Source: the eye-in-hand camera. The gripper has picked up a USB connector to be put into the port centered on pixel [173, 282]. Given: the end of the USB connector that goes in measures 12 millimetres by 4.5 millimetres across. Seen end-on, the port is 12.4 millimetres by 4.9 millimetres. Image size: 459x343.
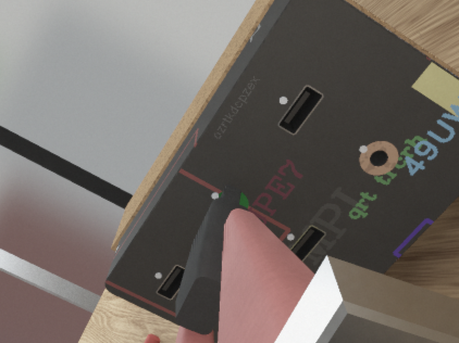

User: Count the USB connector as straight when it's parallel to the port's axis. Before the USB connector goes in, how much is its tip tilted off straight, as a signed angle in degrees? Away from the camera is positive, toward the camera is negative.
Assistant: -3°
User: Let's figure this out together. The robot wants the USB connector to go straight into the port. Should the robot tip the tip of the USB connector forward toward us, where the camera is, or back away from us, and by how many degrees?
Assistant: Back away from us, 3 degrees.
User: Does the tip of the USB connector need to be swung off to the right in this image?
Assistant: No.
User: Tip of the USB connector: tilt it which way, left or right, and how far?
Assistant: 6° to the left
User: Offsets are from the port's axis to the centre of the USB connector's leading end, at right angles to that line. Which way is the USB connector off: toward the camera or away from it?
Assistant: Toward the camera, 30.7 mm.
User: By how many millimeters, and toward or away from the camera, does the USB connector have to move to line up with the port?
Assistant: 30.7 mm away from the camera.
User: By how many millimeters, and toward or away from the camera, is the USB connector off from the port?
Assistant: 30.7 mm toward the camera.
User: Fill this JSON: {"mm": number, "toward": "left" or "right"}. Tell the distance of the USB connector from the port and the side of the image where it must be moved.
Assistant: {"mm": 12.8, "toward": "left"}
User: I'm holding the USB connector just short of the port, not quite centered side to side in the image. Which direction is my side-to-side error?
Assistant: Rightward.
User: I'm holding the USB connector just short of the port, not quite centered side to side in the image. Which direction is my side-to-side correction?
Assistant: Leftward.
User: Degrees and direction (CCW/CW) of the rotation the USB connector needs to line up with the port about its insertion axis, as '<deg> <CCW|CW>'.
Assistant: 10 CW
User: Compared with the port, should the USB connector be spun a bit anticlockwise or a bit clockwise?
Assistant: clockwise
